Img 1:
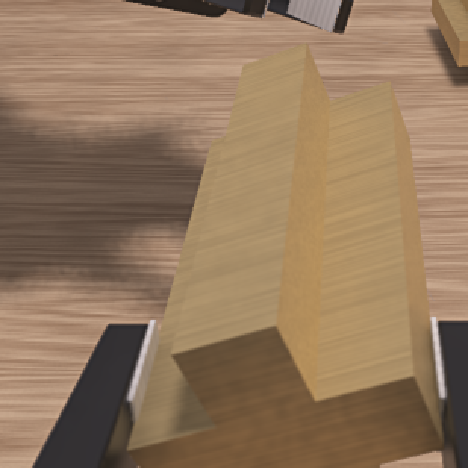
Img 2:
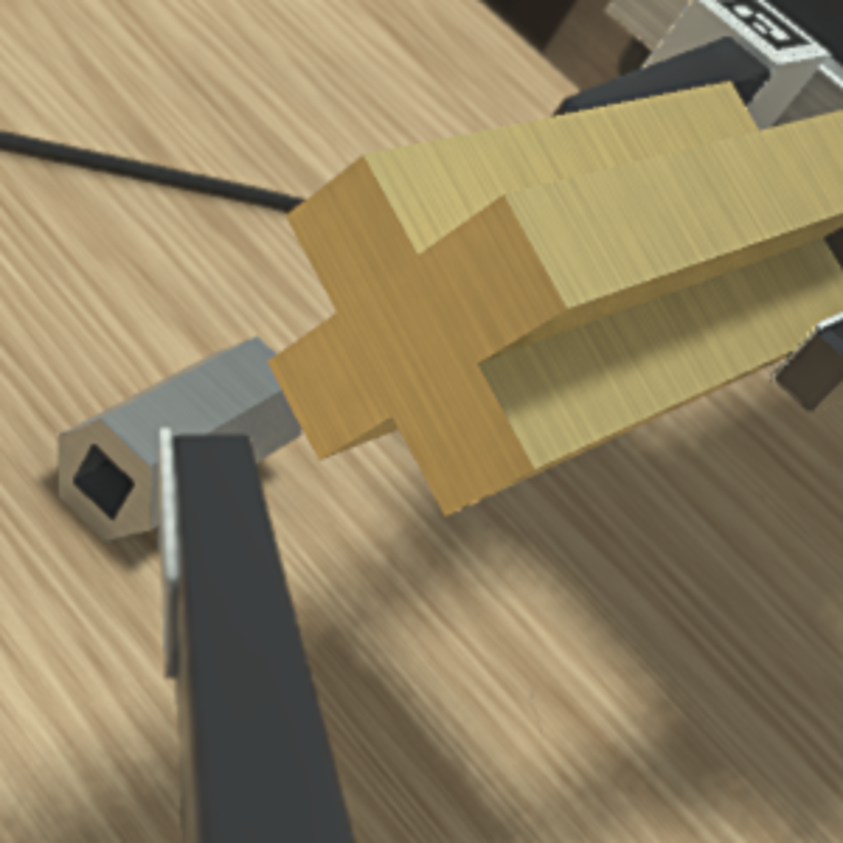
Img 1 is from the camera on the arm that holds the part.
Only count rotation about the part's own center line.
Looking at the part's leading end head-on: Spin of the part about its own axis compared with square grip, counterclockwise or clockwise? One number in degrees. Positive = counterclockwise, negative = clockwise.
-19
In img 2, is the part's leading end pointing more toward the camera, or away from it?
Toward
